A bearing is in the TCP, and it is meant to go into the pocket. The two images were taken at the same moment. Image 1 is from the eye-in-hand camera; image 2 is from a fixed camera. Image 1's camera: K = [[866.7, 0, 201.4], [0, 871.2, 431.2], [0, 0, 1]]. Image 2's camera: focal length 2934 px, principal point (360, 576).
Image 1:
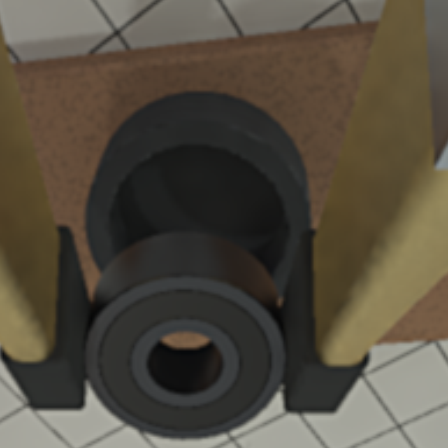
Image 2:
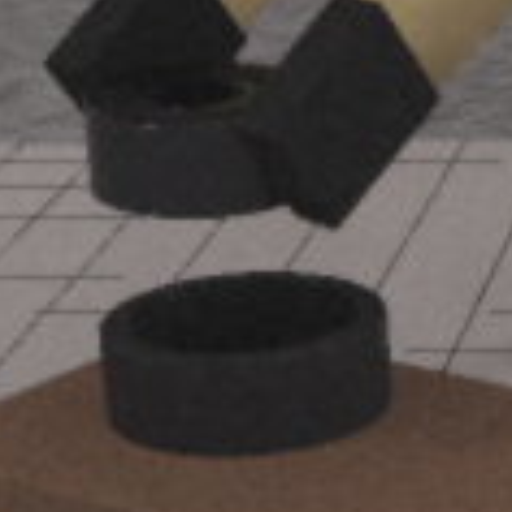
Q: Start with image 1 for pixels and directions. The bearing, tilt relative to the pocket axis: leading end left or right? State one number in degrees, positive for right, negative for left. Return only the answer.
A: -3.7
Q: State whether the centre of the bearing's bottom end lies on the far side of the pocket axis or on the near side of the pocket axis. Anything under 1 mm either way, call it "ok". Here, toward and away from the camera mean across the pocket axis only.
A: Far side
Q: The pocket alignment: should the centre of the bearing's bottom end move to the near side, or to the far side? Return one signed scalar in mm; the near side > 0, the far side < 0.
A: 4.8
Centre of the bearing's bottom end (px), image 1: (185, 318)
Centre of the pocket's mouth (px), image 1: (197, 233)
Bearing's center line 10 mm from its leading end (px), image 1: (185, 352)
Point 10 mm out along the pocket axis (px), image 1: (194, 260)
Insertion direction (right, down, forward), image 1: [0.06, -0.65, 0.76]
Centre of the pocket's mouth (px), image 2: (242, 315)
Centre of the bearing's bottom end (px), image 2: (202, 181)
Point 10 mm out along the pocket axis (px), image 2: (237, 250)
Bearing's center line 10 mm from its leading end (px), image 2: (199, 115)
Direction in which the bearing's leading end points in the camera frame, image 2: [0.02, 0.89, 0.45]
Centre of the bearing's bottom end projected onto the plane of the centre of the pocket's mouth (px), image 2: (214, 322)
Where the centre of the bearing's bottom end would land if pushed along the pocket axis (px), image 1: (193, 256)
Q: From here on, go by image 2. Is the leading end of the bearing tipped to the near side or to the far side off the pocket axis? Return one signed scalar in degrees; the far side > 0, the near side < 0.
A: 3.0
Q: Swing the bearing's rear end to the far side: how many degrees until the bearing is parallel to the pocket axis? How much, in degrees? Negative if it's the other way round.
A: 3.0
